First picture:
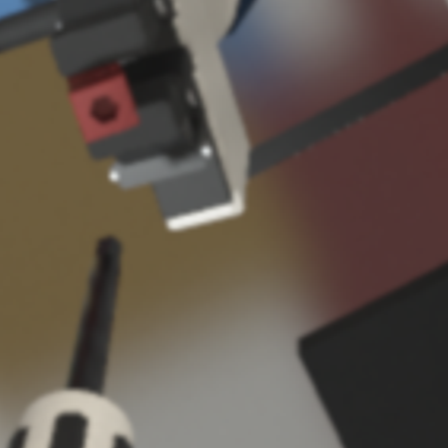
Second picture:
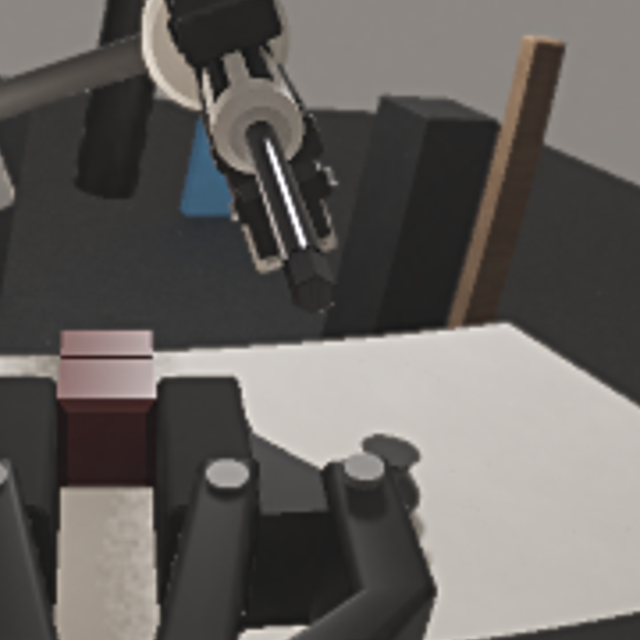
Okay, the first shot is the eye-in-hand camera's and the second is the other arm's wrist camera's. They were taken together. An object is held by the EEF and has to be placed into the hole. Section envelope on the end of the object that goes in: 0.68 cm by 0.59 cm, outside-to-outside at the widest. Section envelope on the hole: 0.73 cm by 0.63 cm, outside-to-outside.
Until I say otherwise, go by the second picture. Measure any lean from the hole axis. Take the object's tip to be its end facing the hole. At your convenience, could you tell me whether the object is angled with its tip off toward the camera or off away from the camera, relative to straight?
Away
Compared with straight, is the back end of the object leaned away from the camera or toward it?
Toward the camera
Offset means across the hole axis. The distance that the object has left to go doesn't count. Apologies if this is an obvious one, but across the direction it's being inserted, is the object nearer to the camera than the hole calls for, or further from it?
nearer
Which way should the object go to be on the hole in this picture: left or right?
left
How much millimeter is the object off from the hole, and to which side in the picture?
32 mm to the right
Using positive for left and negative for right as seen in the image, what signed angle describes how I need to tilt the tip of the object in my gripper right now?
-3°
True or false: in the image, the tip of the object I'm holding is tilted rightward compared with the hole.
False
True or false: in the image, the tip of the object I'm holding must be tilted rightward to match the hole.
True
